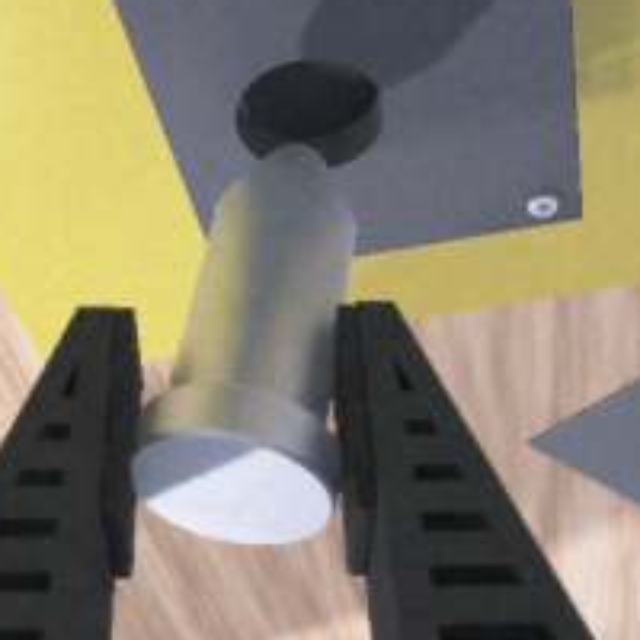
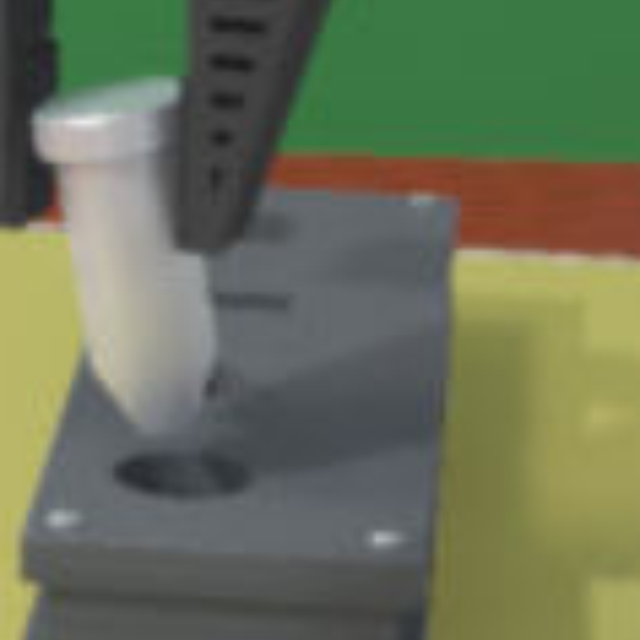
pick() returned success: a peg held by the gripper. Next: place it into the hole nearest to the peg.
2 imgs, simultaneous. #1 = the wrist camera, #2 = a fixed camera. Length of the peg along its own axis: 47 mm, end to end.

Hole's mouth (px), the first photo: (310, 118)
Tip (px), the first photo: (297, 164)
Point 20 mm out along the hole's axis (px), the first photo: (320, 230)
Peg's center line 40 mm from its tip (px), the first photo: (240, 436)
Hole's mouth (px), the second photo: (183, 474)
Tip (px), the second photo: (167, 428)
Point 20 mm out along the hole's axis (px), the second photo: (187, 334)
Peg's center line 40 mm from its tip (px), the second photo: (117, 146)
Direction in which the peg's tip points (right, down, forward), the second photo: [0.18, 0.97, 0.17]
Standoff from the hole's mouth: 6.8 mm
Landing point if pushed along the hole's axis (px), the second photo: (166, 476)
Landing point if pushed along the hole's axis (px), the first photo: (295, 128)
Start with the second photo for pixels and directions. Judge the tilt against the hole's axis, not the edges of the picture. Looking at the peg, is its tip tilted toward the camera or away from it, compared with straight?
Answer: toward
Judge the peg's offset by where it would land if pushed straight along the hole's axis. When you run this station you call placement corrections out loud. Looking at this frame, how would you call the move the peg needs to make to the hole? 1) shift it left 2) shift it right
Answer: 2
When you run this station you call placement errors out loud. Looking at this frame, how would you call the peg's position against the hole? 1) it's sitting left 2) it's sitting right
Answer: 1
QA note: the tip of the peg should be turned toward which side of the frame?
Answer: Left
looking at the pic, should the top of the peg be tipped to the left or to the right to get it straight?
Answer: right
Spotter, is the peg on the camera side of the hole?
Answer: Yes
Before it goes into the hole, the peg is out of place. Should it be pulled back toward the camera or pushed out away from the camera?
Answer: Pushed out
